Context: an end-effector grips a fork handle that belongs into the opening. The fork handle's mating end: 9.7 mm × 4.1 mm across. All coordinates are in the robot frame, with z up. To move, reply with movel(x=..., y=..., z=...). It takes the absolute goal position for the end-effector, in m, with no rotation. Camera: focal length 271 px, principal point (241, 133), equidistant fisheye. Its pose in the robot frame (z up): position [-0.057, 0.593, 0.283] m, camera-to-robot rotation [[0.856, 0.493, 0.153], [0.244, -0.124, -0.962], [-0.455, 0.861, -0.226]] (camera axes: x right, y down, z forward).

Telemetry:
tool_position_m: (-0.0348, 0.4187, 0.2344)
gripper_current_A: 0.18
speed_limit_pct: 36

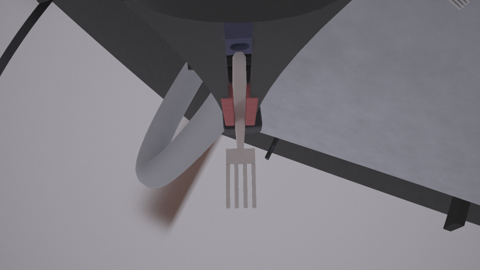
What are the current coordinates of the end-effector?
(-0.0348, 0.4187, 0.2344)
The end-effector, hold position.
movel(x=-0.0348, y=0.4187, z=0.2344)
